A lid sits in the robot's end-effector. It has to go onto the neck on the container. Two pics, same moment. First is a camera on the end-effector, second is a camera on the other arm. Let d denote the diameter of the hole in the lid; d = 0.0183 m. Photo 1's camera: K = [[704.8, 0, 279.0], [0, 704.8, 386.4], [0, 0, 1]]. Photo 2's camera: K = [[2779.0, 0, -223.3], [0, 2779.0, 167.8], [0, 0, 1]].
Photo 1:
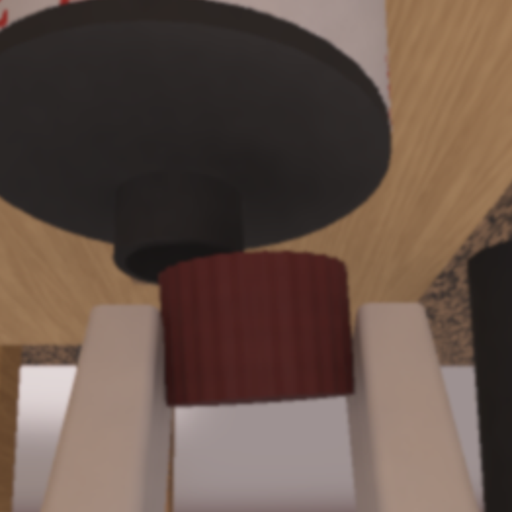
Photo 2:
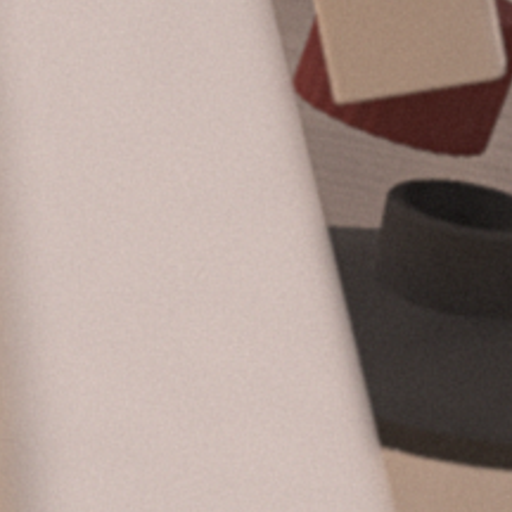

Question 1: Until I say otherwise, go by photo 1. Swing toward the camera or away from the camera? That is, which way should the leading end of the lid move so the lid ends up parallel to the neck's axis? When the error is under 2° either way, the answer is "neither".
Away

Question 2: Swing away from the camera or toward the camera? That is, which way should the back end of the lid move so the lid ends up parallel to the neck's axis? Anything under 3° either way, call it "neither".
Toward

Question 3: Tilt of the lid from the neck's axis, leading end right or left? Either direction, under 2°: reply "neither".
Left

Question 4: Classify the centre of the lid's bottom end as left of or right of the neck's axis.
Right

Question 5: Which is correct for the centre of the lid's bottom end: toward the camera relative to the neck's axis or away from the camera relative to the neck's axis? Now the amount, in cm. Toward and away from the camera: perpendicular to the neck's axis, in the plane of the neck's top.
Toward, 1.1 cm

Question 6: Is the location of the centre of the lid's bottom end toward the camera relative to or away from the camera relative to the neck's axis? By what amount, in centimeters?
Toward, 1.1 cm

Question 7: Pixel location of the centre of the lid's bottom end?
(253, 274)

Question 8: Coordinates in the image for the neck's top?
(179, 265)

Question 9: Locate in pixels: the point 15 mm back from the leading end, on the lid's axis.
(261, 400)

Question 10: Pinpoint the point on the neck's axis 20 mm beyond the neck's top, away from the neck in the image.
(177, 413)

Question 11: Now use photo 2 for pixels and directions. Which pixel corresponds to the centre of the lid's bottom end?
(387, 115)

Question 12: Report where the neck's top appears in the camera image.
(469, 206)

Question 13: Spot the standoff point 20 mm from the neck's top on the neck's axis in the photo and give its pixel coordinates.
(507, 26)

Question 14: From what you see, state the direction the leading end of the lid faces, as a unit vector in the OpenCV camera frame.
[-0.27, 0.91, 0.32]

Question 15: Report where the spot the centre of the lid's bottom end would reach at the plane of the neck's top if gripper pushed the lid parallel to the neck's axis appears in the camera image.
(379, 160)

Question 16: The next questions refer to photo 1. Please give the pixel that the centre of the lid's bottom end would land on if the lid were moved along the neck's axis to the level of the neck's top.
(252, 233)
